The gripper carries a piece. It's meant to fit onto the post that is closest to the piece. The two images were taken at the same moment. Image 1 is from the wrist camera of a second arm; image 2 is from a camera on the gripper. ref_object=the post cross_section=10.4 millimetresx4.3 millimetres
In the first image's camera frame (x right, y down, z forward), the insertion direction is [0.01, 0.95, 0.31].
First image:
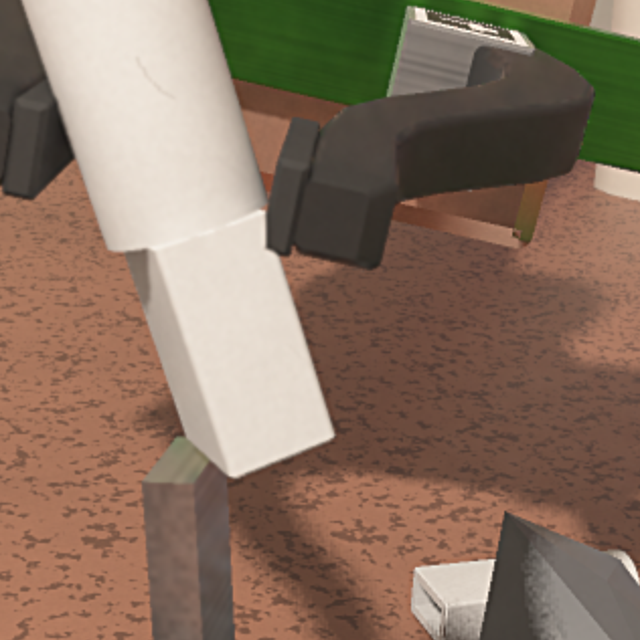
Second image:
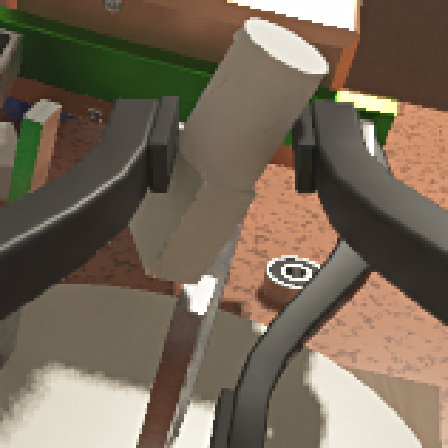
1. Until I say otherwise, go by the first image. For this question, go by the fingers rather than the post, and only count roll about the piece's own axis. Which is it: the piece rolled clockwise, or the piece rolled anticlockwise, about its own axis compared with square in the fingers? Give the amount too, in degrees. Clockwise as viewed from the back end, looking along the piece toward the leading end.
21° anticlockwise
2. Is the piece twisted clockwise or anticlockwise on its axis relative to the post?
Anticlockwise
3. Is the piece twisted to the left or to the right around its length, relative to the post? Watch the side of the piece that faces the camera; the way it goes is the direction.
Right
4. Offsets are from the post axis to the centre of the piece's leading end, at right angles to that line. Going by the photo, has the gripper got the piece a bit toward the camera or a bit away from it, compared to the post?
A bit toward the camera, 5.2 mm.
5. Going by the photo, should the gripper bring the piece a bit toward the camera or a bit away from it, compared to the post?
A bit away from the camera, 5.2 mm.
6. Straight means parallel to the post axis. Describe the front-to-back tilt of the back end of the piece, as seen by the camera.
Leaning away from the camera
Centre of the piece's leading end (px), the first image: [258, 439]
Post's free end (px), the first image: [184, 459]
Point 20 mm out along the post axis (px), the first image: [170, 229]
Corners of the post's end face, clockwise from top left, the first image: [176, 436], [224, 438], [193, 483], [141, 481]
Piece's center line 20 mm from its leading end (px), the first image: [183, 207]
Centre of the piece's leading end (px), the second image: [159, 249]
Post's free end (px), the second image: [196, 292]
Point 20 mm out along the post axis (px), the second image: [227, 182]
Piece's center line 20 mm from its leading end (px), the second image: [221, 152]
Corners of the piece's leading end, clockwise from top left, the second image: [123, 212], [173, 224], [198, 287], [144, 276]
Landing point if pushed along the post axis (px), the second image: [155, 266]
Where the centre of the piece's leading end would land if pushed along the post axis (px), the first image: [260, 477]
